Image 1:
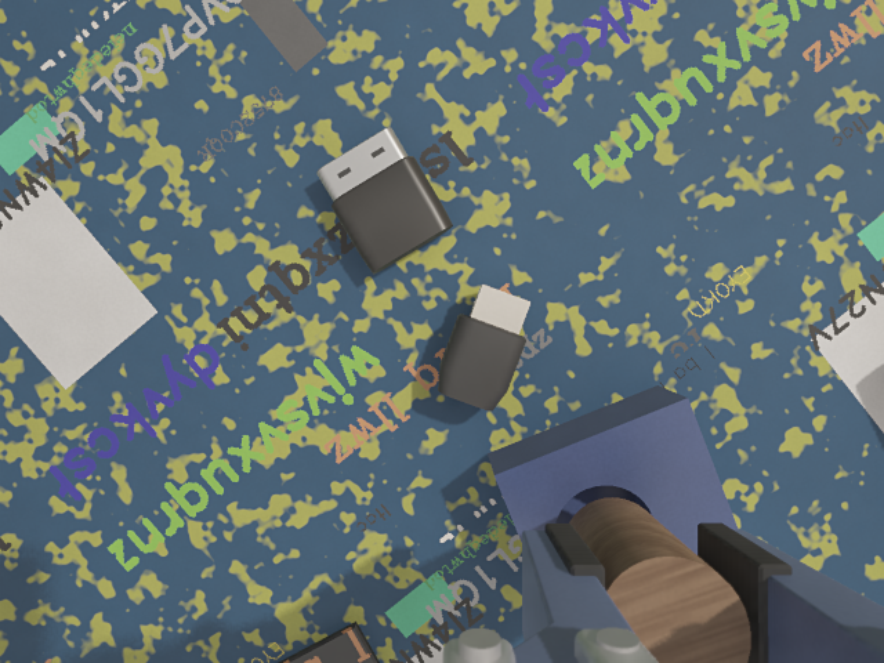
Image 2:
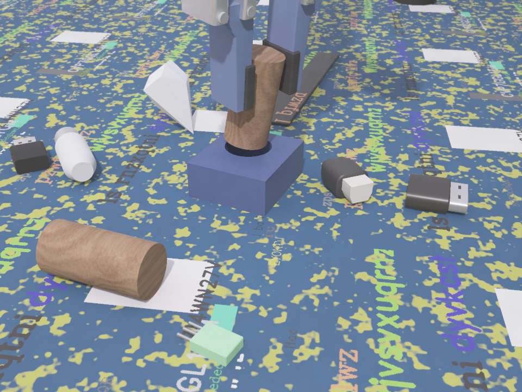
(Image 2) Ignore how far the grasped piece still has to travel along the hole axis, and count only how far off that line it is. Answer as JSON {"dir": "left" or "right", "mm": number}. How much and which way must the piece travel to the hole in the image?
{"dir": "right", "mm": 1}

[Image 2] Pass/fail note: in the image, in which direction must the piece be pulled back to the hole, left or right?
Right

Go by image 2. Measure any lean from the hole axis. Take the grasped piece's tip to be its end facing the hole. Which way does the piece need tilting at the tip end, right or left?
Right

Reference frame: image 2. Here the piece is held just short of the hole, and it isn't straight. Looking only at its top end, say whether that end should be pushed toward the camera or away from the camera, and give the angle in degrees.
Away from the camera, 3°

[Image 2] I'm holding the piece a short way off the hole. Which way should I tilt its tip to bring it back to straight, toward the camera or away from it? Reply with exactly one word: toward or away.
toward
